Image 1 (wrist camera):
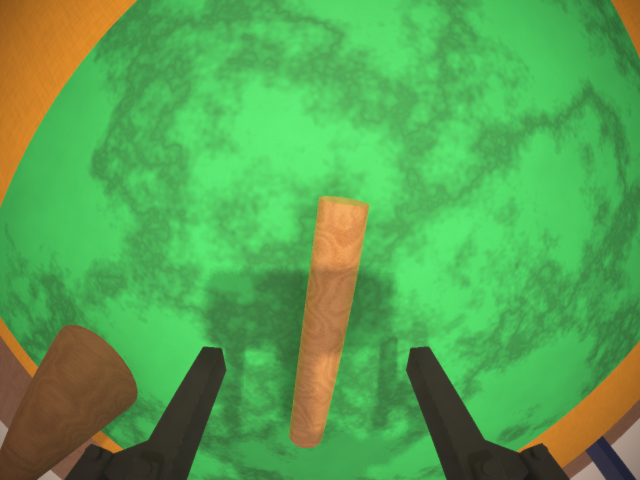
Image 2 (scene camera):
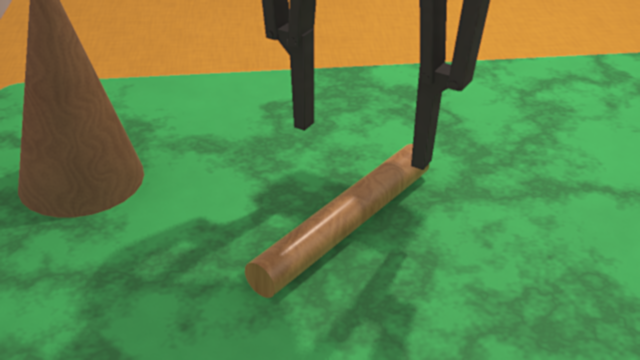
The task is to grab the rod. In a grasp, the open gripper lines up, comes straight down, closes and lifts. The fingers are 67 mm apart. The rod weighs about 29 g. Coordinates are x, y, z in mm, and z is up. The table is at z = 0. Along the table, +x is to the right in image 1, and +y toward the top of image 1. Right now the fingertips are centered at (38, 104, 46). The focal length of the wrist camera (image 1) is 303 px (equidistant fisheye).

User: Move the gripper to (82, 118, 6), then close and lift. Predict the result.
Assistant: A finger hits the rod on the way in.

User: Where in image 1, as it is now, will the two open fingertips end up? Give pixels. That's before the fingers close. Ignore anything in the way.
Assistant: (338, 281) and (472, 278)

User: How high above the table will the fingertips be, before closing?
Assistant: 6 mm
